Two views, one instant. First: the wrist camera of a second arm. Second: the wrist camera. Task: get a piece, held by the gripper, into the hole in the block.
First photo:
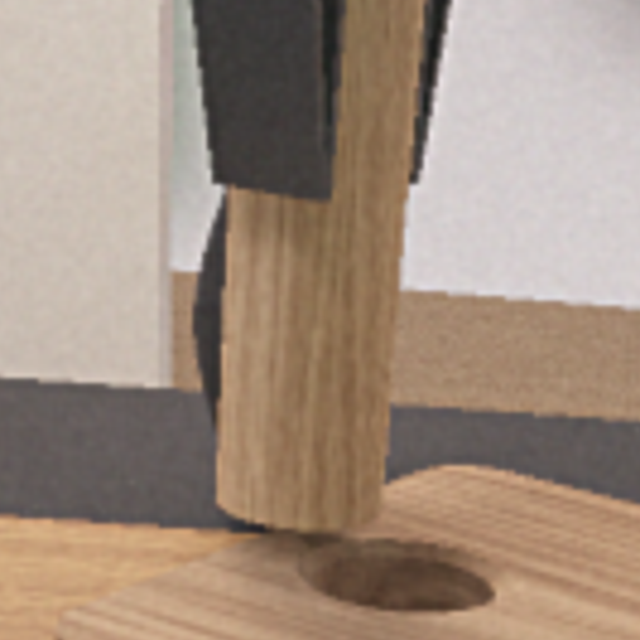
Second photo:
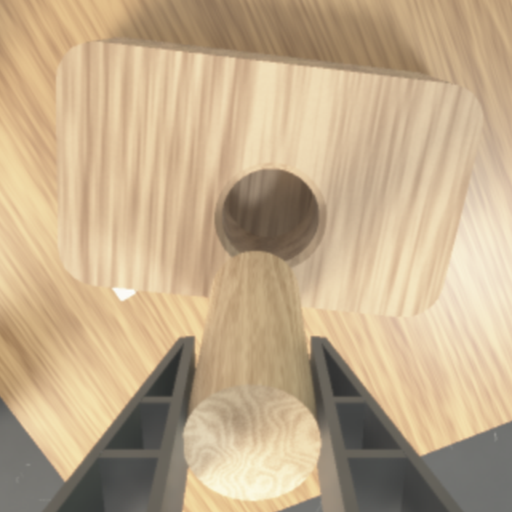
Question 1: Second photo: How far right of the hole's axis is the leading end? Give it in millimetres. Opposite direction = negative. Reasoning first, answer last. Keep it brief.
Leading end at (255, 293), hole at (270, 219)
Gap along the axis ≈ 5.5 mm
Pushed straight in, it lands at (255, 285)
Its miss has a component of 18.2 px left
Scale that way ≈ 3.53 px/mm
Offset = 18.2 / 3.53 = 5.2 mm
Answer: -5.2
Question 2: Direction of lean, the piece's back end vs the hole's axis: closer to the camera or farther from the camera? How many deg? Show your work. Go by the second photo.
Leading end at (255, 293)
50 mm back along its center line: (253, 378)
If it were straight, that would be at (256, 381)
The difference has a component of 3.7 px closer to the camera
At about 4.09 px/mm, that's 3.7 / 4.09 = 0.9 mm
Its back end leans asin(0.9 / 50) = 1° that way, so its leading end points farther from the camera
Answer: 1° closer
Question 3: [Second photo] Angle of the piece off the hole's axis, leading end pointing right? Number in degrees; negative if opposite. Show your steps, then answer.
Leading end at (255, 293)
50 mm back along its center line: (253, 378)
If it were straight, that would be at (256, 381)
The difference has a component of 2.9 px left
At about 4.69 px/mm, that's 2.9 / 4.69 = 0.6 mm
Its back end leans asin(0.6 / 50) = 1° that way, so its leading end points right
Answer: 1
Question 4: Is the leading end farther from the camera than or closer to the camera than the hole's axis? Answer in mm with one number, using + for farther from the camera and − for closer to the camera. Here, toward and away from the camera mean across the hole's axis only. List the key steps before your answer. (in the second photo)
The second photo: leading end at (255, 293), hole at (270, 219)
The first photo: leading end at (299, 503), hole at (403, 574)
Let g be the gap along the axis, d the offset away from the second photo's camera, and s the offset to the right in the second photo
s ≈ -5.1 mm
In the second photo it looks 20.0 mm out along the axis: 0.28 g + 0.96 d + 0.05 s = 20.0
In the first photo it looks 9.2 mm out along the axis: 0.94 g + 0.12 d - 0.31 s = 9.2
Solving: g = 5.6 mm, d = 19.5 mm
Answer: 19.5
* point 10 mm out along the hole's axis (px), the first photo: (408, 508)
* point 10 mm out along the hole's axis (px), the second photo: (271, 229)
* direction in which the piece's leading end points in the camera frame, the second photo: [0.01, -0.40, 0.91]
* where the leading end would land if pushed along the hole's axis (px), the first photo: (297, 539)
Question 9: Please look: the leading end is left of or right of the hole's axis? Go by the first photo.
left
